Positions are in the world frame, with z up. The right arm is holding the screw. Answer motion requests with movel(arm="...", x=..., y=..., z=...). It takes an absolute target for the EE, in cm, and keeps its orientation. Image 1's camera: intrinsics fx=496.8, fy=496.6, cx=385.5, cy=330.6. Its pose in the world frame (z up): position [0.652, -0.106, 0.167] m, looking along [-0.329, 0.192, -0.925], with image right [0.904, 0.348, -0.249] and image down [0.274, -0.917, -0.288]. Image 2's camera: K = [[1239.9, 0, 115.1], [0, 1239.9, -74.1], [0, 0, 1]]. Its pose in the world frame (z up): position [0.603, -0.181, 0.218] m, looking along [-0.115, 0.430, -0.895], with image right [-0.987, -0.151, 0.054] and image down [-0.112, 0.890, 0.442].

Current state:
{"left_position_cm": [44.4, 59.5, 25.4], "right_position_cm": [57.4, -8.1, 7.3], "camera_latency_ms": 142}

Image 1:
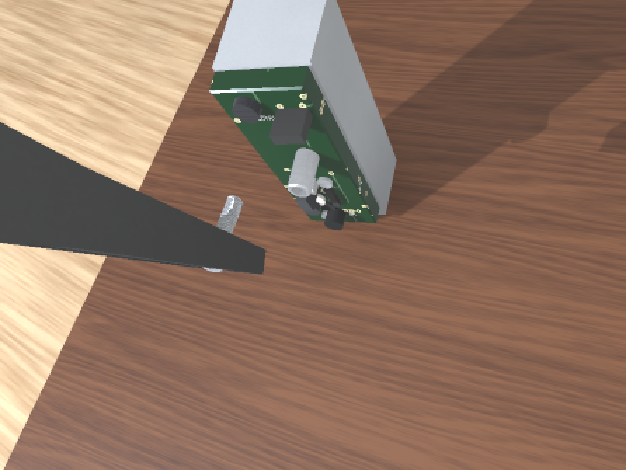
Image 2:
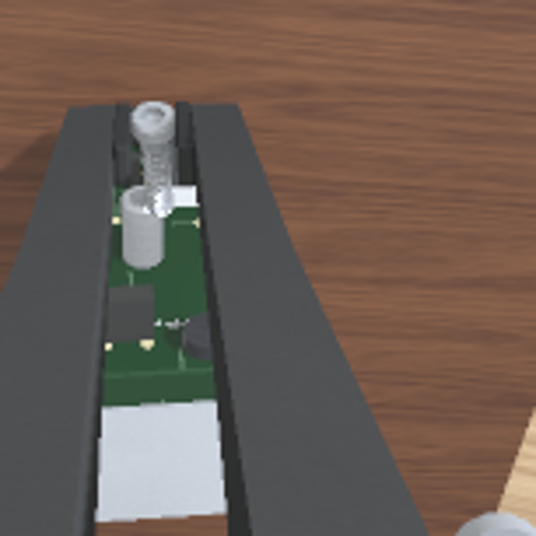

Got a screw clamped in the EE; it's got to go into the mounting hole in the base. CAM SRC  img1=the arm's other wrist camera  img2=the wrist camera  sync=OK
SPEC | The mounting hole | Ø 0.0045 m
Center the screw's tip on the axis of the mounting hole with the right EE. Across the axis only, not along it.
movel(arm="right", x=57.5, y=-8.1, z=4.8)

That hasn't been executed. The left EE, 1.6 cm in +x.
movel(arm="left", x=46.0, y=59.5, z=25.4)
